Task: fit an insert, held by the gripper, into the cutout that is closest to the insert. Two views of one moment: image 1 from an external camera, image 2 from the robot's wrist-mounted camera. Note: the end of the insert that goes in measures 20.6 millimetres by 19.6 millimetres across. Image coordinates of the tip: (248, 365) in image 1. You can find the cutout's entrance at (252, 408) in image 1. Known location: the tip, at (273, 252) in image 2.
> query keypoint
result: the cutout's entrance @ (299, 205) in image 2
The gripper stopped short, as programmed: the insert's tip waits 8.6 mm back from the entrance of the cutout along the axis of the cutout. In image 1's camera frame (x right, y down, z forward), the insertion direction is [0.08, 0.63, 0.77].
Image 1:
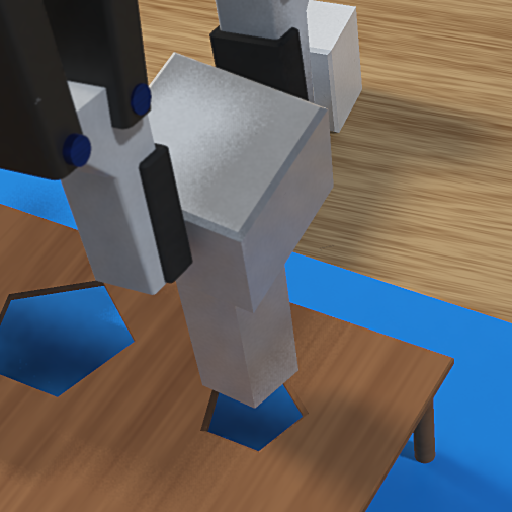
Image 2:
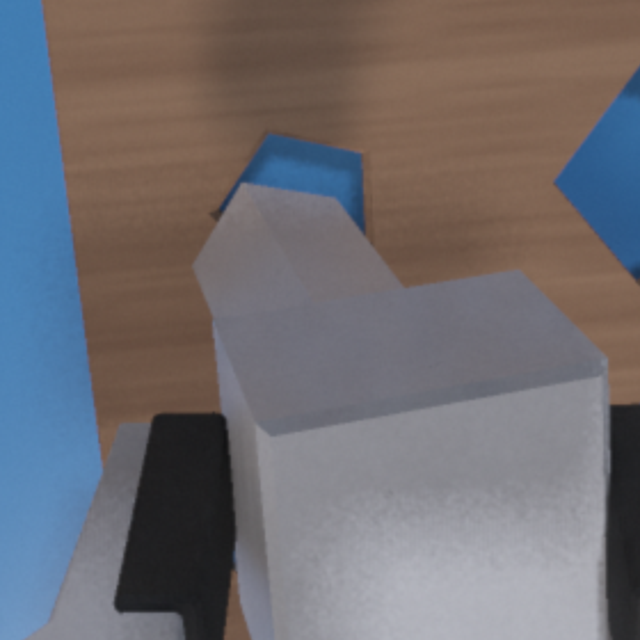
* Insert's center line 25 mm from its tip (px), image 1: (236, 301)
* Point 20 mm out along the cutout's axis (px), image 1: (240, 347)
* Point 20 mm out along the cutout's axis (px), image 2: (312, 275)
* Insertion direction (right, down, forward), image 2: [-0.13, -0.37, 0.92]
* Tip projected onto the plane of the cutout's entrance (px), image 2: (269, 222)
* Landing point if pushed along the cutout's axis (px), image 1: (253, 390)

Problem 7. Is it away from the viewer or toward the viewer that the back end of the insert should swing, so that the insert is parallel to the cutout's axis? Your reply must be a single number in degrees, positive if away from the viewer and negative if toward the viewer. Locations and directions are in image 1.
+10.4

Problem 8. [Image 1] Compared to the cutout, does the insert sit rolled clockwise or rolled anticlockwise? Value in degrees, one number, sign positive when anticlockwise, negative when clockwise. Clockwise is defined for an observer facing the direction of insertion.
0.0

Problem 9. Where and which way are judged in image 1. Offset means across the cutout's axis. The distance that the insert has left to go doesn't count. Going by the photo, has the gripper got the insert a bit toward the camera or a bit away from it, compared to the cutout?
A bit away from the camera, 4.7 mm.

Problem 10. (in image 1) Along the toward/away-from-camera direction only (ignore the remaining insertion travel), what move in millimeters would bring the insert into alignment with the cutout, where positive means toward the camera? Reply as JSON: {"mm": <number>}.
{"mm": 4.7}

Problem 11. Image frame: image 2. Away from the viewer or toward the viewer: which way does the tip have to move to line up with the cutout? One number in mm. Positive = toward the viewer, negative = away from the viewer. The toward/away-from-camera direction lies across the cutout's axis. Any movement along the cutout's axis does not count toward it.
+1.9
